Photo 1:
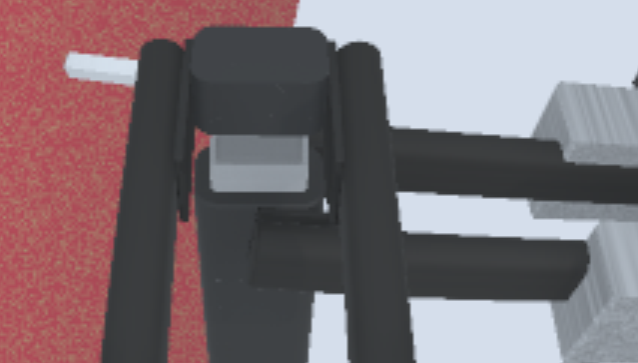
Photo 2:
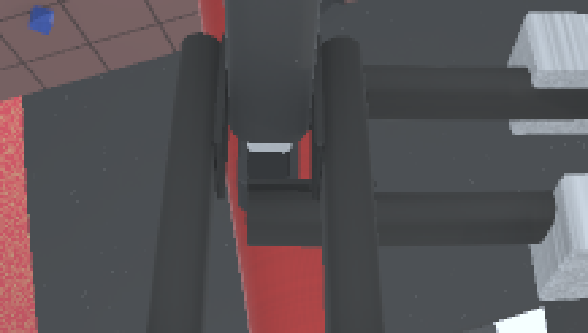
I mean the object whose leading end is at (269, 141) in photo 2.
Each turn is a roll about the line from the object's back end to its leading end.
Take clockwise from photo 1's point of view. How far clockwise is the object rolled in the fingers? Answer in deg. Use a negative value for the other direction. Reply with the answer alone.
0.0
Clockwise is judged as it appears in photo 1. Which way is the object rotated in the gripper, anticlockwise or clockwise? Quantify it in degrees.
0.0°
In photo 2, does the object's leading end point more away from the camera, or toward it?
toward
